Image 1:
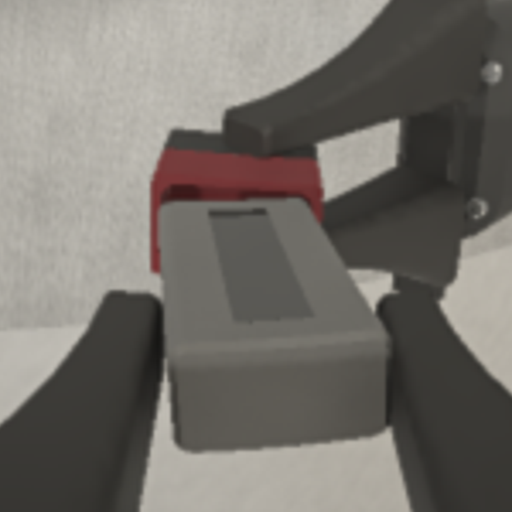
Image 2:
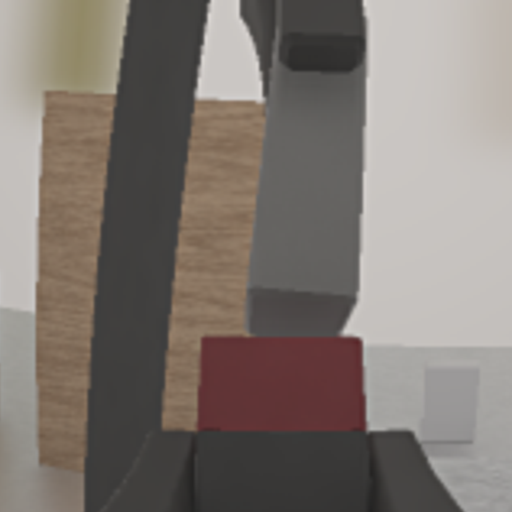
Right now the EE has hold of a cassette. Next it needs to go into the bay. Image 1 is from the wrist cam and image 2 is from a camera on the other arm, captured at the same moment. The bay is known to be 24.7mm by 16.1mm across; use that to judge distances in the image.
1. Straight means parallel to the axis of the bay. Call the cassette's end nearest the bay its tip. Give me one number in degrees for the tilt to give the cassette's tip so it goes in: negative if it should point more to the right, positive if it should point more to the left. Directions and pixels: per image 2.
-5°
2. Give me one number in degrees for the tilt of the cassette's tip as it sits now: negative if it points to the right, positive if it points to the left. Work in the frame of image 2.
+5°
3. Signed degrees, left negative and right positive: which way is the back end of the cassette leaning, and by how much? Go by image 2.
+5°
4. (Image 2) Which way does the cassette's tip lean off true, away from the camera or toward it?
Away
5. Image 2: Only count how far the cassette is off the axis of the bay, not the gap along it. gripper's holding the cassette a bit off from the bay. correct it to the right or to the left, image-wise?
to the left
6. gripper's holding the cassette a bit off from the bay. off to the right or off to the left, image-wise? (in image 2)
to the right
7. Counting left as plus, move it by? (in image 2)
2.1 mm
